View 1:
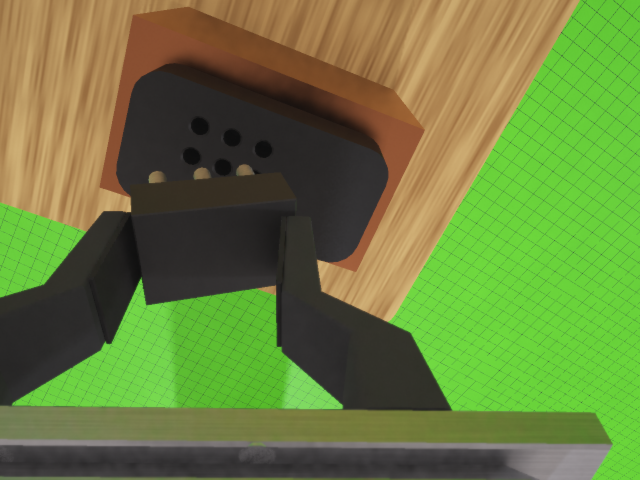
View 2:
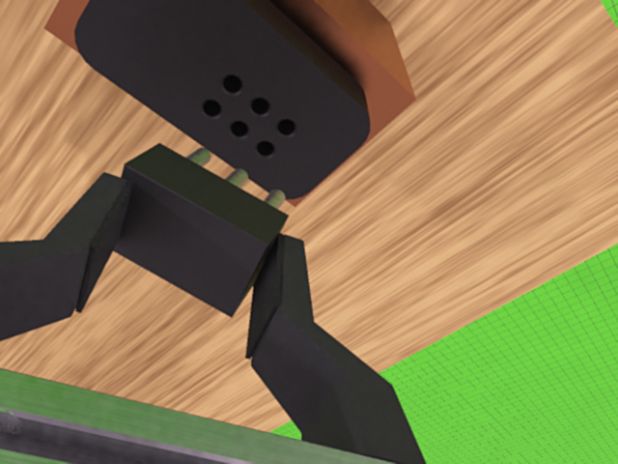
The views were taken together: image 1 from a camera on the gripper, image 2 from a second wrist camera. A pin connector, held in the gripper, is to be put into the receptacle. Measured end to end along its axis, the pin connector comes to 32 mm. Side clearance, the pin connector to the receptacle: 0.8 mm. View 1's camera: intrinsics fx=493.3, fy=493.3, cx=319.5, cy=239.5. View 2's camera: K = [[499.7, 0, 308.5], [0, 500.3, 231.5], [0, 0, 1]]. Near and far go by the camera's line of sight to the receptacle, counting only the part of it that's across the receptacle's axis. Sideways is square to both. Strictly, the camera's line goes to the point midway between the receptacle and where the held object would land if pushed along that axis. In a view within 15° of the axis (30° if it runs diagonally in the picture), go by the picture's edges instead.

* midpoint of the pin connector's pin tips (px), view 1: (203, 194)
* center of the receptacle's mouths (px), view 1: (226, 153)
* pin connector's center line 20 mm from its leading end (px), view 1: (213, 228)
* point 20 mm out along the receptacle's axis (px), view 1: (217, 171)
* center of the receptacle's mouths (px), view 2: (249, 119)
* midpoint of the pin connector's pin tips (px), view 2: (233, 192)
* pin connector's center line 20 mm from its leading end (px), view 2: (202, 223)
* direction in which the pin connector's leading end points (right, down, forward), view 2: [0.26, -0.46, 0.85]
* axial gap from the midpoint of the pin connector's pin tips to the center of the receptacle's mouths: 42.7 mm
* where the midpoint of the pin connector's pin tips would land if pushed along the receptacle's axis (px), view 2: (248, 121)
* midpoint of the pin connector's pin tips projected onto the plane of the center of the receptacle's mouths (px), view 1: (226, 150)
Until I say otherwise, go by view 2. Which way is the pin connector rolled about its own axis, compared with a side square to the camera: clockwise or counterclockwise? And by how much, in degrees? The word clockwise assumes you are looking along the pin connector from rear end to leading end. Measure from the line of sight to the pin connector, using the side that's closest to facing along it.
18° counterclockwise
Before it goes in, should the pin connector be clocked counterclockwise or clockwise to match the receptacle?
clockwise
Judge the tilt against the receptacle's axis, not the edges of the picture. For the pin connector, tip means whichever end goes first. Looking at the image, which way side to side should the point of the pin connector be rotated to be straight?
Left
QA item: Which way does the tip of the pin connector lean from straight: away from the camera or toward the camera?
The tip leans 8° away from the camera.
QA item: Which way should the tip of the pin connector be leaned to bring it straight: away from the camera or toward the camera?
The tip should be leaned 8° toward the camera.
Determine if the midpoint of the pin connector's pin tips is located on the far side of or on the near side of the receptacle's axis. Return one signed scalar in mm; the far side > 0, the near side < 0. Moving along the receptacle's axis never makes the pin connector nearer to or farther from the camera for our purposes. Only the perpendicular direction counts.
+1.0
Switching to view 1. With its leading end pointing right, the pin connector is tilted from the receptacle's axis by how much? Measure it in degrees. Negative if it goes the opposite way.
-18
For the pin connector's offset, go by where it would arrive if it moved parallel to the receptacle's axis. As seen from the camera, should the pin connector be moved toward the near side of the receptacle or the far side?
far
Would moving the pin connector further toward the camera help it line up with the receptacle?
No
